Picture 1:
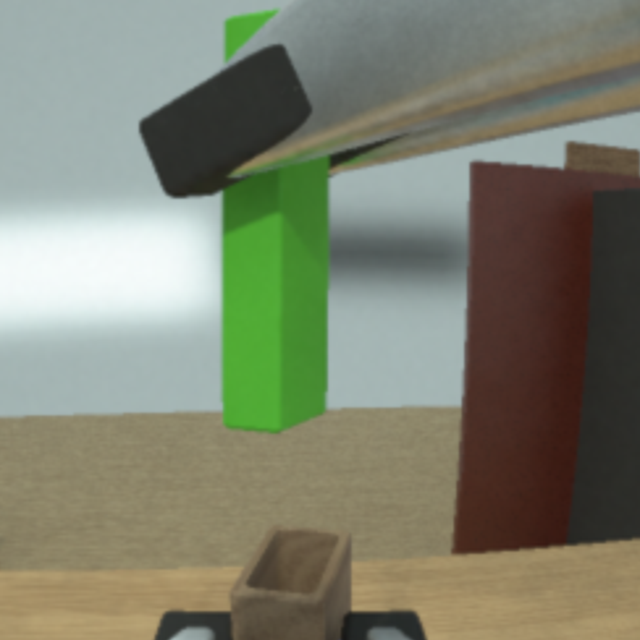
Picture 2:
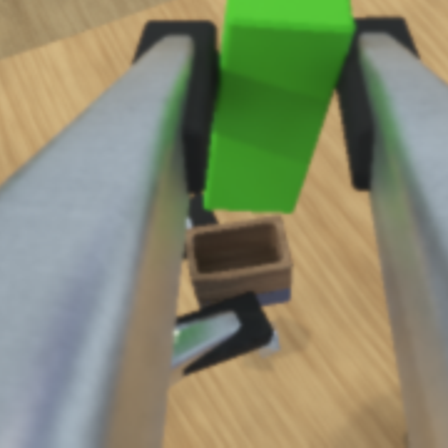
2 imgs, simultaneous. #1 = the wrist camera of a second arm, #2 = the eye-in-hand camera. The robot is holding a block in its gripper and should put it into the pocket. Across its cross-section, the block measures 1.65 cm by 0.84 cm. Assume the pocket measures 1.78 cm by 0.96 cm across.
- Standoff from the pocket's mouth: 19 mm
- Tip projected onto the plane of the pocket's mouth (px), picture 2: (251, 233)
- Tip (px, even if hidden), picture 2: (249, 194)
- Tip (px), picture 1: (277, 421)

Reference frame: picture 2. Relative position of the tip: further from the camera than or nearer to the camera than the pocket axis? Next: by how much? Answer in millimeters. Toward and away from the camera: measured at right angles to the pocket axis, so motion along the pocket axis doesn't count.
3 mm further

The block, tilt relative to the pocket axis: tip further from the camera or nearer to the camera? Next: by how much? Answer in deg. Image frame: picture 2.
1° nearer

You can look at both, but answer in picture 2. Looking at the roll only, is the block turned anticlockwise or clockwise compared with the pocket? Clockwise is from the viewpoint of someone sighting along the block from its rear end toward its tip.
Clockwise
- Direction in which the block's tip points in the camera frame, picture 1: [-0.01, 0.98, 0.19]
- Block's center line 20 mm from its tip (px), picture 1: (278, 272)
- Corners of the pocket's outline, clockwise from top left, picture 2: (190, 233), (275, 221), (284, 261), (197, 275)
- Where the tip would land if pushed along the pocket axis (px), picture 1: (281, 545)
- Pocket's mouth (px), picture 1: (294, 559)
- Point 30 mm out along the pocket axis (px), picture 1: (289, 347)
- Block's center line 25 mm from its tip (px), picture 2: (265, 122)
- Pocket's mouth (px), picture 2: (237, 248)
